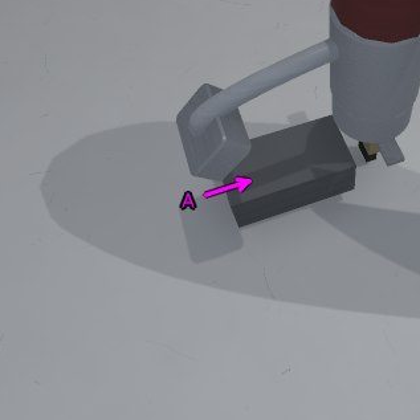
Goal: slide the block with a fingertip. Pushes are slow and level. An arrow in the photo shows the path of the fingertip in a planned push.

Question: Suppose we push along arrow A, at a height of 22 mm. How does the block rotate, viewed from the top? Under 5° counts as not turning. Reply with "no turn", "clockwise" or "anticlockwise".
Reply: no turn
